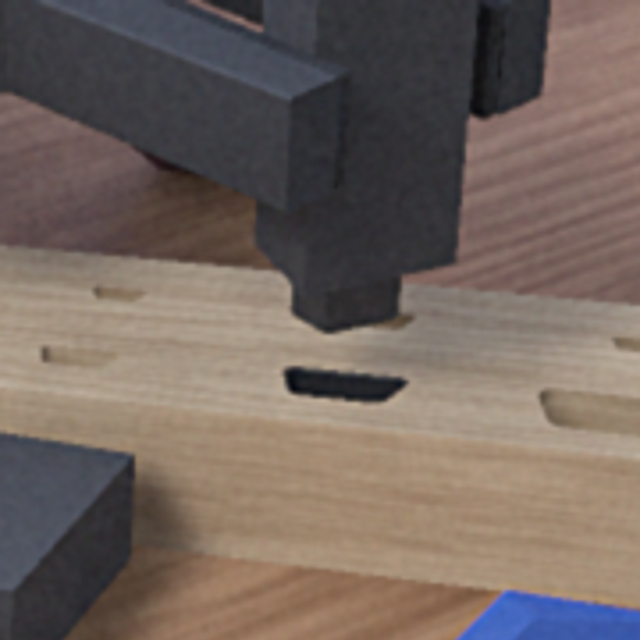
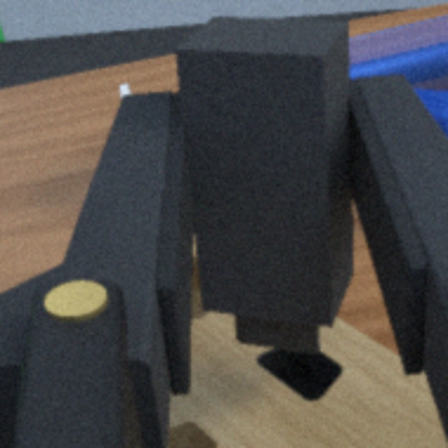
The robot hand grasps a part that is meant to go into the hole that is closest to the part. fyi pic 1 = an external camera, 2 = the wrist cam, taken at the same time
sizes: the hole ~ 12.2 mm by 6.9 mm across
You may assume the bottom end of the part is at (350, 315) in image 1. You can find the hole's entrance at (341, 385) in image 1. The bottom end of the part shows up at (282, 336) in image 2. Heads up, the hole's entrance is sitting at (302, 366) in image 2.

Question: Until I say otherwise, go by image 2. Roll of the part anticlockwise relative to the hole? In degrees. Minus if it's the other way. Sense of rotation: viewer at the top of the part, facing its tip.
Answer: +35

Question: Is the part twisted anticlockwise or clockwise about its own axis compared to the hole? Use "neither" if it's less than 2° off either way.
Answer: anticlockwise

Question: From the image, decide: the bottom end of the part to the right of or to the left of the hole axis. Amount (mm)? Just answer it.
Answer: left, 2 mm

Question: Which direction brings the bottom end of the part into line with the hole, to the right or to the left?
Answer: right

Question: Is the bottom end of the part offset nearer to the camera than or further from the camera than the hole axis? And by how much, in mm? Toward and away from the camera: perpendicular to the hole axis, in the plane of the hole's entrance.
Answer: nearer, 1 mm

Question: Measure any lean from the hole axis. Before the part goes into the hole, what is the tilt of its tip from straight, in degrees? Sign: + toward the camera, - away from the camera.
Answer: +4°

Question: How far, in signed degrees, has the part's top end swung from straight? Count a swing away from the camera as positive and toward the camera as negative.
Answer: +4°

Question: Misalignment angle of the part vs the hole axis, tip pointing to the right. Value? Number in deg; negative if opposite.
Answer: -7

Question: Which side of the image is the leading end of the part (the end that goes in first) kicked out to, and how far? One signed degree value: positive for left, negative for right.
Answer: 7°

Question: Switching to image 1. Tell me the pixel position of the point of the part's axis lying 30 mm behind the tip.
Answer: (367, 37)

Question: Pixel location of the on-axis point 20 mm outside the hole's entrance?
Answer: (357, 196)

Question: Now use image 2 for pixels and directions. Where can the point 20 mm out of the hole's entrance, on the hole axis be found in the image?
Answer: (277, 249)

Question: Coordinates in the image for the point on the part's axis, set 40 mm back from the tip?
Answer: (264, 38)

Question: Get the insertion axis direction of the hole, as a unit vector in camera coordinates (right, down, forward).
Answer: [0.16, 0.87, 0.47]

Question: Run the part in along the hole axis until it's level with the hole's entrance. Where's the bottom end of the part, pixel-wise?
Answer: (291, 374)

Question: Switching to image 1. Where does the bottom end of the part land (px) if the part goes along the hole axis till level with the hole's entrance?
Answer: (345, 378)

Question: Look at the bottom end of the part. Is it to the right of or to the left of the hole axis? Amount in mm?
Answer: 0 mm

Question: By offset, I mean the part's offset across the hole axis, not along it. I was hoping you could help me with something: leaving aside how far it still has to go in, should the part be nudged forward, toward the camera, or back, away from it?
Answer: forward

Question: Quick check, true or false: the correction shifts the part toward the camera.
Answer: True
